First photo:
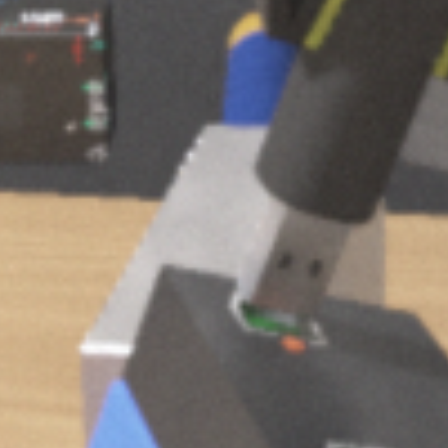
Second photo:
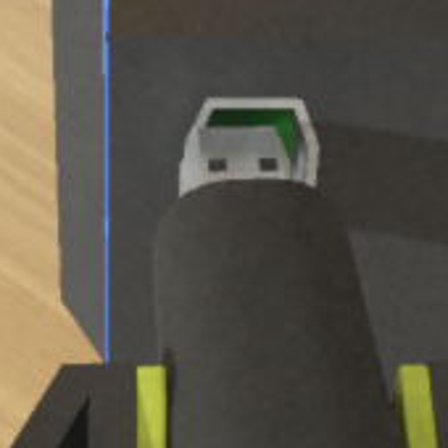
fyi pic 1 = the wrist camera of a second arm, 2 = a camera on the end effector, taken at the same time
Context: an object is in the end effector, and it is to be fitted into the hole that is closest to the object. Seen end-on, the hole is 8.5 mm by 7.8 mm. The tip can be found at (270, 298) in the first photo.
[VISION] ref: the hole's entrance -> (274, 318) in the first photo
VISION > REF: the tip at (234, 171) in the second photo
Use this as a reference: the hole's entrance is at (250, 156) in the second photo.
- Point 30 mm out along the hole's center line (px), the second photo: (274, 400)
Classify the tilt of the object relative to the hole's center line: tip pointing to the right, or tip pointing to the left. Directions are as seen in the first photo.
Left
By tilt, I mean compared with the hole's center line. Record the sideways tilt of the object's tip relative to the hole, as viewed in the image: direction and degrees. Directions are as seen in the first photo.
Left, 2°
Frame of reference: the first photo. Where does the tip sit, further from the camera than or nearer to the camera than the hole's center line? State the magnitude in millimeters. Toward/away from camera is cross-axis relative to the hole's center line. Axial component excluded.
1 mm nearer
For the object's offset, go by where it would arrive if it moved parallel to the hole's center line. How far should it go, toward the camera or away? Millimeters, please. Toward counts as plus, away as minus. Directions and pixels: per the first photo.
-1 mm
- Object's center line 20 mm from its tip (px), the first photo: (338, 128)
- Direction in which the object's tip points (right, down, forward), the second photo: [-0.04, -0.66, 0.75]
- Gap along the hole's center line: 2 mm
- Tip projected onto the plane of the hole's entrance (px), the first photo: (264, 316)
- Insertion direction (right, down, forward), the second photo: [0.00, -0.66, 0.75]
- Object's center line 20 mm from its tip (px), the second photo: (259, 326)
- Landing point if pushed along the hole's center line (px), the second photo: (233, 156)
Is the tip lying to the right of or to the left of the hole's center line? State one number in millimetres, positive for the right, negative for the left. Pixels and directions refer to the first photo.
-1
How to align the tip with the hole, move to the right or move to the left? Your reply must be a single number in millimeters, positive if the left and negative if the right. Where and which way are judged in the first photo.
-1
